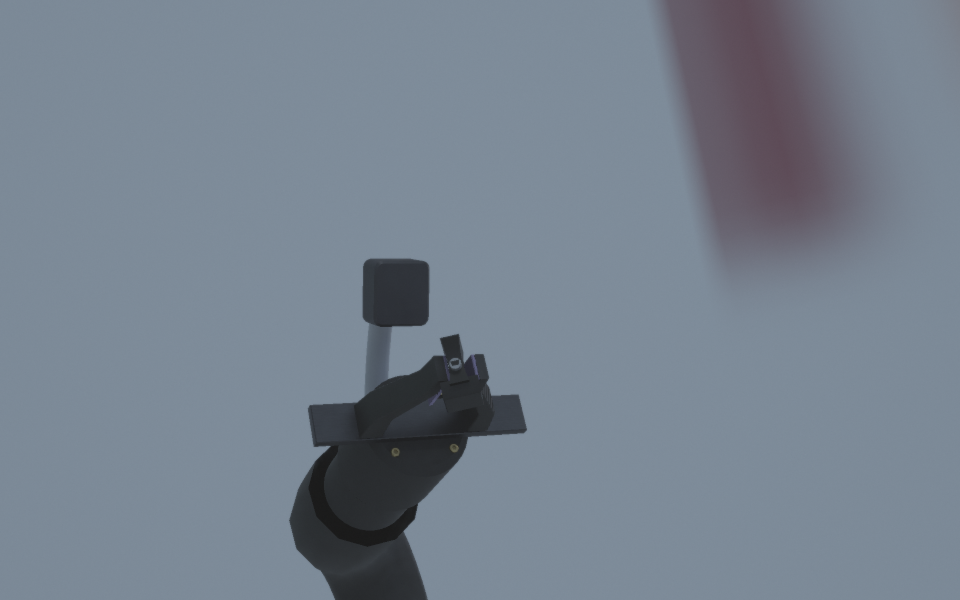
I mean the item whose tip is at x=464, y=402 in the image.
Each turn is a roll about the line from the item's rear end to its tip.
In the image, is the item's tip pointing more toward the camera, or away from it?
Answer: Toward

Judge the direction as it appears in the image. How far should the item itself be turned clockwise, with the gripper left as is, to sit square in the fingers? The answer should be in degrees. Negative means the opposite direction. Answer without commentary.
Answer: 26
